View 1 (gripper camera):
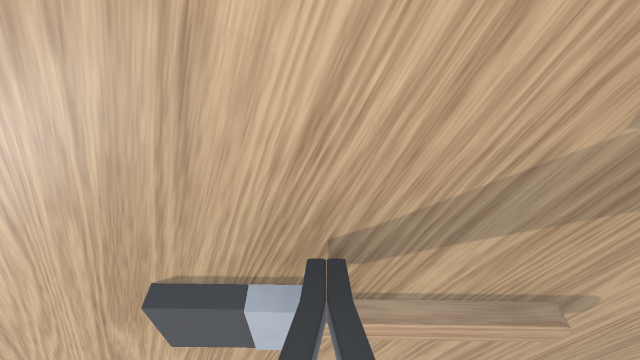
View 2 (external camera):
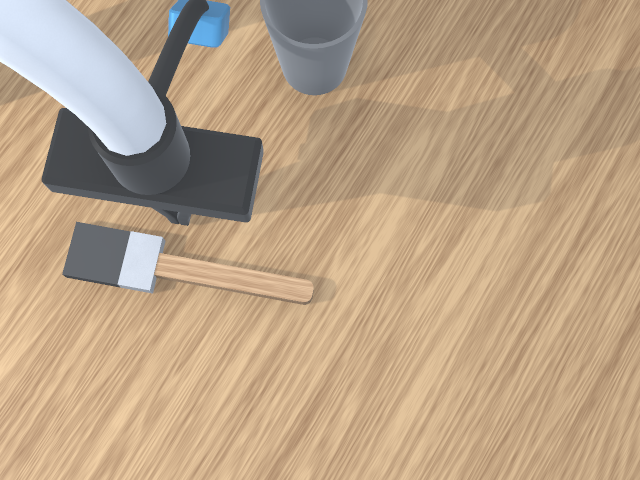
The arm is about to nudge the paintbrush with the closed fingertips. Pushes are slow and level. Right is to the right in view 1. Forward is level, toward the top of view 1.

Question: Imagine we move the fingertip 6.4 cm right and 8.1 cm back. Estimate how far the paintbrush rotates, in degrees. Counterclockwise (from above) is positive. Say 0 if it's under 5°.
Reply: -26
